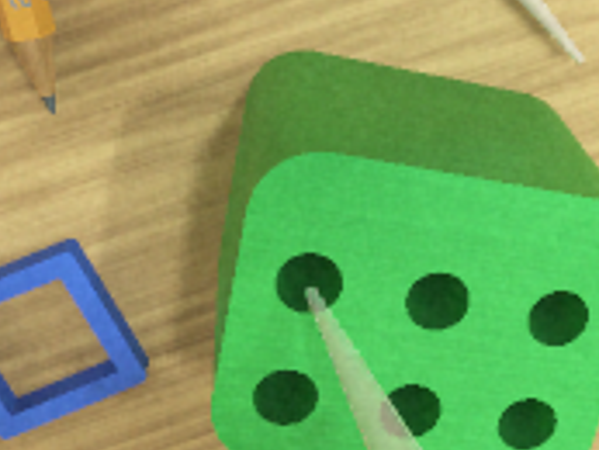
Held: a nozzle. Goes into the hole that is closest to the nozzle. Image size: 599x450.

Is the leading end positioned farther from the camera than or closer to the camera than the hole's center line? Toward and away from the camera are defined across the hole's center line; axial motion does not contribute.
Closer
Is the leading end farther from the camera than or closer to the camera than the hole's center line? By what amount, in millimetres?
Closer, 1.1 mm
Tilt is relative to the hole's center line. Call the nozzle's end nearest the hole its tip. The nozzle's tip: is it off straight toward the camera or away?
Toward, by 15°.
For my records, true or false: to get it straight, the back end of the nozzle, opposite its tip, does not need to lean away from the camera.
True
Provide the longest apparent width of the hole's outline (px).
68 px
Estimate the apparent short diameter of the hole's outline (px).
60 px
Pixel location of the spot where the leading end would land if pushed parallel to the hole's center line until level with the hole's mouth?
[308, 277]
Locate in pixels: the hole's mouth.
[309, 283]
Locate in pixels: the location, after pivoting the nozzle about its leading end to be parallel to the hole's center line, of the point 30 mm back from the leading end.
[321, 397]
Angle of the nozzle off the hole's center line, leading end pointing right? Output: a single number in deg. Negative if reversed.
-14
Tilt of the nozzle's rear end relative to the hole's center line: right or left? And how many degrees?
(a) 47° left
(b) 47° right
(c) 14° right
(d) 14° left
c
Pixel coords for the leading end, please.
[310, 291]
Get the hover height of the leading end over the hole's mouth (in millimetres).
5.0 mm
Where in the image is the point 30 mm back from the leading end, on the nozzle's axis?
[384, 432]
